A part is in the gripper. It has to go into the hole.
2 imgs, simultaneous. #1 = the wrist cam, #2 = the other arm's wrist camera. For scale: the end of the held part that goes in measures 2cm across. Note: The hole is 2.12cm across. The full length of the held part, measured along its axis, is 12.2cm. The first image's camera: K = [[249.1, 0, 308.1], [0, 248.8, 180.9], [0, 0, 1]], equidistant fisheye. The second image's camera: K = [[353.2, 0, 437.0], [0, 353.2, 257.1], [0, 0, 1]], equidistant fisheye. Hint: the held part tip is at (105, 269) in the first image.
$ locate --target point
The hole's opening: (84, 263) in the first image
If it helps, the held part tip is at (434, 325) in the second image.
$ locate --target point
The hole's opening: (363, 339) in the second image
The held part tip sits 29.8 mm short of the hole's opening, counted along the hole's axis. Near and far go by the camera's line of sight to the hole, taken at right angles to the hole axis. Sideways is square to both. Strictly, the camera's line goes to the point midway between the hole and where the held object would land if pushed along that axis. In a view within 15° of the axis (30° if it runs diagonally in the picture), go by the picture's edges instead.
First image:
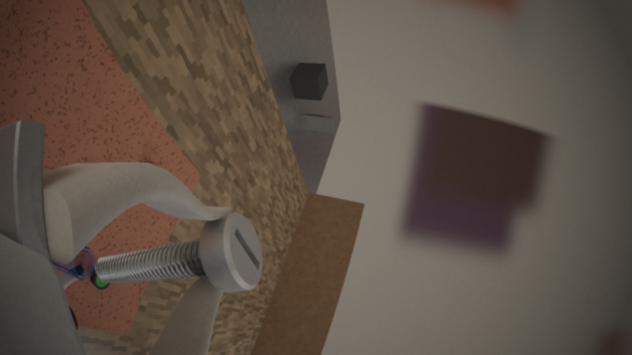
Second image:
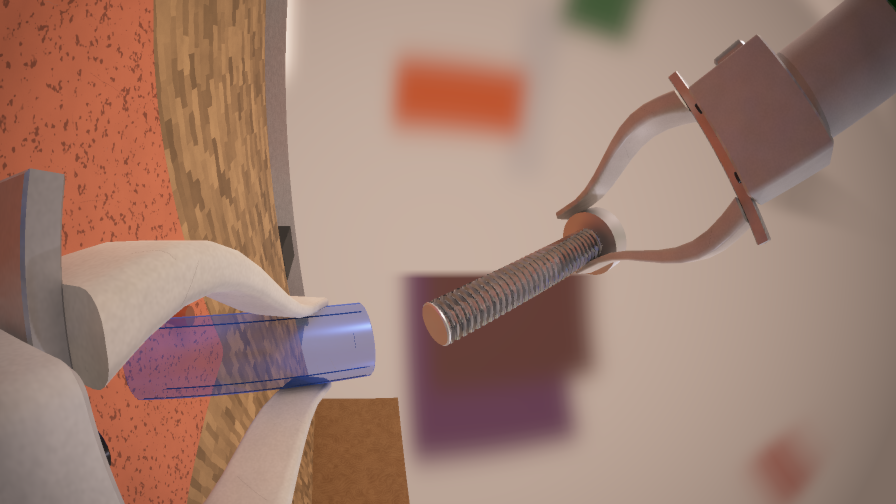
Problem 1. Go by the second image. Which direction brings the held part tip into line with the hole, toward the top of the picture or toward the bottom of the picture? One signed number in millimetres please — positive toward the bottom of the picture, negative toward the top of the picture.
+1.3

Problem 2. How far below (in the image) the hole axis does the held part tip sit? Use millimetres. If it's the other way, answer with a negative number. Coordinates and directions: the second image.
-1.3

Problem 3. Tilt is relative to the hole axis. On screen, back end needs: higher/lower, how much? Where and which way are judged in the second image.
Lower, 16°
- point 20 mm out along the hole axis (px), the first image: (98, 268)
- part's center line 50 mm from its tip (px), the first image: (146, 265)
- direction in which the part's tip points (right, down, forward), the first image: [-0.96, 0.25, 0.13]
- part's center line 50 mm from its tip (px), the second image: (521, 280)
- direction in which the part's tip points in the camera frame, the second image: [-0.82, 0.33, -0.47]
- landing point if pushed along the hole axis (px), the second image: (363, 335)
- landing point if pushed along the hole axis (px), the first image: (82, 262)

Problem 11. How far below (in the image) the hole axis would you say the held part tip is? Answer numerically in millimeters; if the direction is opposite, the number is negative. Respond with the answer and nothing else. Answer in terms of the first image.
-0.3
